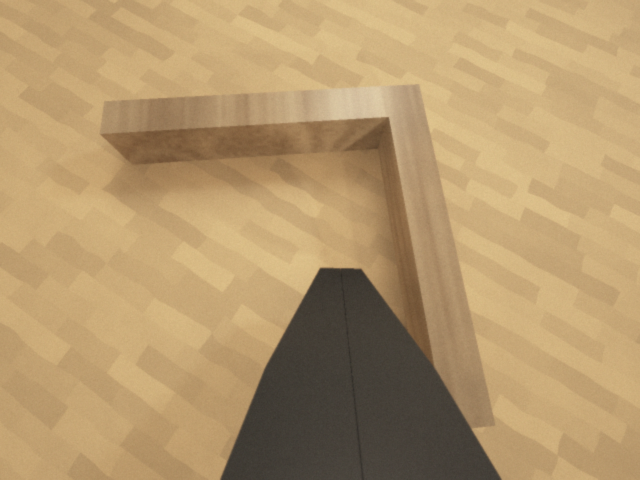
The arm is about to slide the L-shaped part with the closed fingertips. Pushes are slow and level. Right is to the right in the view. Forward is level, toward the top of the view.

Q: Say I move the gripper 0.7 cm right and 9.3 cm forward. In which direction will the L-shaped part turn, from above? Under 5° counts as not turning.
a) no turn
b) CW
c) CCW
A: a
